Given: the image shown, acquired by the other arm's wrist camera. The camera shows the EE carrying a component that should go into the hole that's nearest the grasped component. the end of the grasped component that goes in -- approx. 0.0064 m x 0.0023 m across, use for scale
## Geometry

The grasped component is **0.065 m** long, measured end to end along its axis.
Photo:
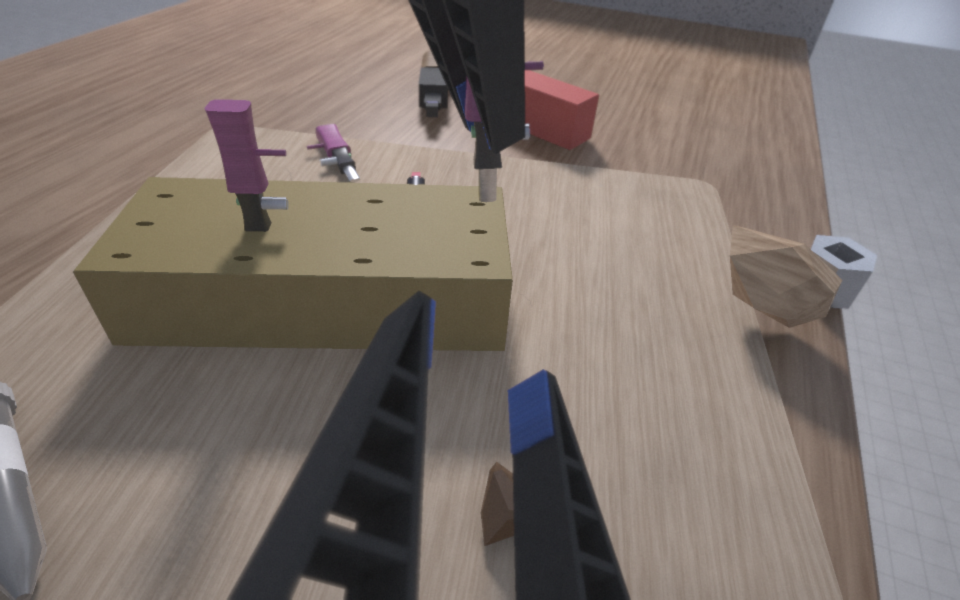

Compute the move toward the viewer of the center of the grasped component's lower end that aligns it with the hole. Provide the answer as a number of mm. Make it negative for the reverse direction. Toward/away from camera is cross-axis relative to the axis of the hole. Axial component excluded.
+4.2
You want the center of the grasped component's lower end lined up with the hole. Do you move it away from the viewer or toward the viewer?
toward
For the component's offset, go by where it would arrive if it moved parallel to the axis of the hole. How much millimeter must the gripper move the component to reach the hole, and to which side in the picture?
1.2 mm to the left
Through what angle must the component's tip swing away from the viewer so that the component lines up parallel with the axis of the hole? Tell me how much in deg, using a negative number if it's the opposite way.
-5
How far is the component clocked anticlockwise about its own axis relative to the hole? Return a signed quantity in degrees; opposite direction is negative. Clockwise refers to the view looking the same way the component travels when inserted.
+2
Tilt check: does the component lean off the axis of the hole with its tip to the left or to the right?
right
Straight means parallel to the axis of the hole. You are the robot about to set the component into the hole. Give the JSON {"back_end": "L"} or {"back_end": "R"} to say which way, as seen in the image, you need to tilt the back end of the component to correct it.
{"back_end": "R"}
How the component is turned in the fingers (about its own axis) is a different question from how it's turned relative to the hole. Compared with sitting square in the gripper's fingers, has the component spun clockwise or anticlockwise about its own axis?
clockwise
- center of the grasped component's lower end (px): (487, 200)
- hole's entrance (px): (480, 263)
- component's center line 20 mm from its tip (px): (487, 150)
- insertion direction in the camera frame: [-0.05, 0.75, 0.67]
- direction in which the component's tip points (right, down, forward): [0.02, 0.69, 0.72]
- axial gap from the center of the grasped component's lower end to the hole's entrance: 25.4 mm
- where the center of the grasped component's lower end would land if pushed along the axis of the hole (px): (483, 257)
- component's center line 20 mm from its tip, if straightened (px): (491, 148)
